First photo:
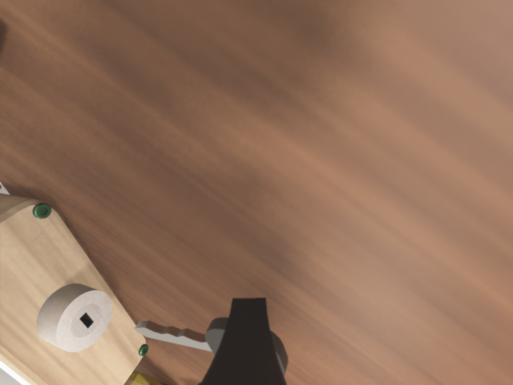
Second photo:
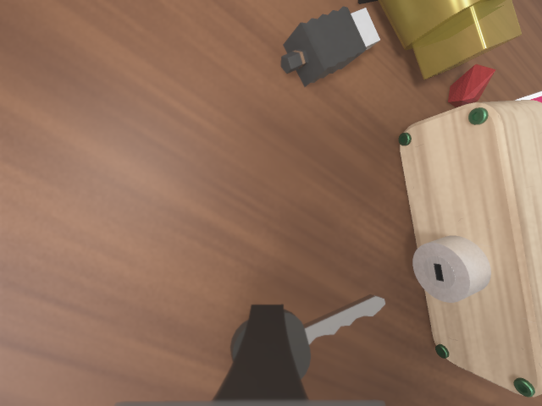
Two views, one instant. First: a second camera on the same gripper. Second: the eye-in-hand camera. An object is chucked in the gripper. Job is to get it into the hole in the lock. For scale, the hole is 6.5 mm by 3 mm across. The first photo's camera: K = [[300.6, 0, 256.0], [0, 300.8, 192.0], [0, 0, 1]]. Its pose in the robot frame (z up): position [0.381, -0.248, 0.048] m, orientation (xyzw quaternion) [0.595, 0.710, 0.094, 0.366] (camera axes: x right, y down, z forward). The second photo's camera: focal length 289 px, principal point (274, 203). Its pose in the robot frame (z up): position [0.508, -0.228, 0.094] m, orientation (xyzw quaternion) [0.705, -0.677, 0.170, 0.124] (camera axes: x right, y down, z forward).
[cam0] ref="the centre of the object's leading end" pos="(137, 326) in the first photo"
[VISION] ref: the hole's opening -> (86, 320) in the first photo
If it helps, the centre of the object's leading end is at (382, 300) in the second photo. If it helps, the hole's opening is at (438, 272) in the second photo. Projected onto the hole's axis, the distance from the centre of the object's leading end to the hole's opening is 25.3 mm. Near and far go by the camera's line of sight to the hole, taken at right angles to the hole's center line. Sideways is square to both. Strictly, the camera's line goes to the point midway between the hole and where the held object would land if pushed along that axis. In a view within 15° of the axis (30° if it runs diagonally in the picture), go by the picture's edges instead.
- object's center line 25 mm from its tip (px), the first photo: (198, 339)
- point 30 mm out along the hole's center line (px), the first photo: (145, 345)
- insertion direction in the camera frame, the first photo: [-0.89, -0.09, 0.44]
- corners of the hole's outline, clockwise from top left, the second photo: (433, 263), (441, 264), (444, 281), (436, 280)
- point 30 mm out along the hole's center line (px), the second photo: (377, 297)
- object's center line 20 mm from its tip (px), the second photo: (332, 323)
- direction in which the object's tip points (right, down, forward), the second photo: [0.91, -0.26, 0.32]
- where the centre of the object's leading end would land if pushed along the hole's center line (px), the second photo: (431, 279)
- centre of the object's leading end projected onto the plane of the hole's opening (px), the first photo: (89, 307)

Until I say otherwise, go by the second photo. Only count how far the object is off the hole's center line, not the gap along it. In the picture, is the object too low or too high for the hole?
It's too low in the picture.

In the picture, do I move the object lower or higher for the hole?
Move it higher in the picture.

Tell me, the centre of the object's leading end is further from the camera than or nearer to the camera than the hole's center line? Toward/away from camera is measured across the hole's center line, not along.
further

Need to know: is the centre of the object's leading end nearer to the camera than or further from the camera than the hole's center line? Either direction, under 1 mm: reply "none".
further

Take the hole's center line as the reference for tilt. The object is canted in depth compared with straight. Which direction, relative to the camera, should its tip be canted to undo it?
Away from the camera

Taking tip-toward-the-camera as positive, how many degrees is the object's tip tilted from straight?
7 degrees

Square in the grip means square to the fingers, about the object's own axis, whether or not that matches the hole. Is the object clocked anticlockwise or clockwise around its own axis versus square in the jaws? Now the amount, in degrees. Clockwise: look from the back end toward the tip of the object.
18° anticlockwise
